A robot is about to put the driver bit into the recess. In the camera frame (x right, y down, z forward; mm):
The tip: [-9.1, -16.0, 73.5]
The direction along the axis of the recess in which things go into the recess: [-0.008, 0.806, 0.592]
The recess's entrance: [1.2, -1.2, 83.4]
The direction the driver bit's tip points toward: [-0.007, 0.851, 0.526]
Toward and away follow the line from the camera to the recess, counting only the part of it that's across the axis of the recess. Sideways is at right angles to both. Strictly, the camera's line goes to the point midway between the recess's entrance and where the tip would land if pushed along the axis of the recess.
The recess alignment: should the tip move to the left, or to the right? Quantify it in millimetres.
Right, 10.4 mm
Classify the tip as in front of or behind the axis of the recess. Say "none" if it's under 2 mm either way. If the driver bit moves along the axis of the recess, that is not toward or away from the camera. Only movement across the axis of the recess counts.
none
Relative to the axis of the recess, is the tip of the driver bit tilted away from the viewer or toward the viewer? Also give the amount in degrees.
Toward, 5 degrees
